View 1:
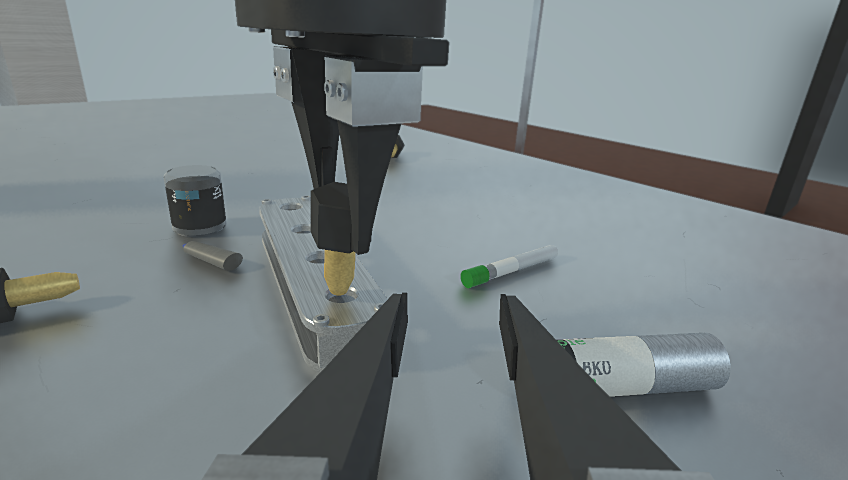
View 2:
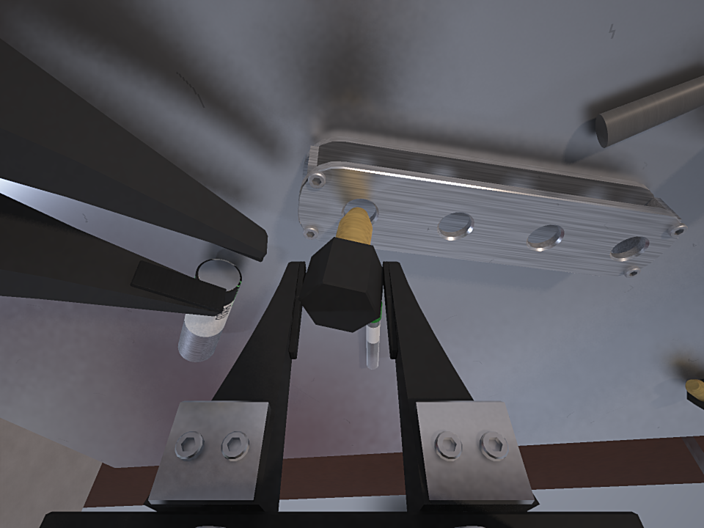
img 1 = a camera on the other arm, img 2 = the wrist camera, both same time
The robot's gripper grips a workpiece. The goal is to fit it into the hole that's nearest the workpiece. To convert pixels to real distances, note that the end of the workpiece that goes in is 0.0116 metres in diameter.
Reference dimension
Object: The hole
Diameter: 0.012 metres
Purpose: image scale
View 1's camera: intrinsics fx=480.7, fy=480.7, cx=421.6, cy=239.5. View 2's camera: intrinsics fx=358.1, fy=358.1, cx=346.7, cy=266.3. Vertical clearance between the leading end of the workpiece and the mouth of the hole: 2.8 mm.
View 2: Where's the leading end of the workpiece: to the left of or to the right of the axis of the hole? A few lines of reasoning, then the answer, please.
Tip at [358, 215], hole at [360, 214]
Gap along the axis ≈ 2.8 mm
Pushed straight in, it lands at [357, 210]
Its miss has a component of 2.1 px to the left
Scale that way ≈ 2.78 px/mm
Offset = 2.1 / 2.78 = 0.8 mm
=> left
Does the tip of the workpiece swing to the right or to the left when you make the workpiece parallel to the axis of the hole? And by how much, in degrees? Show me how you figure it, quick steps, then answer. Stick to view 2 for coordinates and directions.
Tip at [358, 215]
30 mm back along its center line: [345, 277]
If it were straight, that would be at [360, 278]
The difference has a component of 14.7 px to the left
At about 3.39 px/mm, that's 14.7 / 3.39 = 4.3 mm
Its back end leans asin(4.3 / 30) = 8° that way, so its tip points to the right
=> 8 degrees left
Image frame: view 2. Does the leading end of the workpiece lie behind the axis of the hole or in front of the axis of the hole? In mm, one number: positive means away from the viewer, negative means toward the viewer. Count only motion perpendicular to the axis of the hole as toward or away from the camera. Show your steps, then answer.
View 2: tip at [358, 215], hole at [360, 214]
View 1: tip at [338, 290], hole at [341, 294]
Let g be the gap along the axis, d the offset away from view 2's camera, and s the offset to the right in view 2
s ≈ -0.7 mm
In view 2 it looks 0.4 mm out along the axis: 0.62 g + 0.79 d = 0.4
In view 1 it looks -1.2 mm across the axis (right is positive): 0.89 d - 0.46 s = -1.2
Solving: g = 2.8 mm, d = -1.7 mm
=> -1.7
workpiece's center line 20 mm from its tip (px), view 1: [340, 247]
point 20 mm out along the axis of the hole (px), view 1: [340, 248]
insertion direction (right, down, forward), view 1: [-0.05, 0.92, 0.40]
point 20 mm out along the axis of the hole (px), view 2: [361, 252]
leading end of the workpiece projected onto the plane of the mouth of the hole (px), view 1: [338, 296]
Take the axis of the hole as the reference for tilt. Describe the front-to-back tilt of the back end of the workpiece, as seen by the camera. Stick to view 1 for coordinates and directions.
Leaning toward the camera
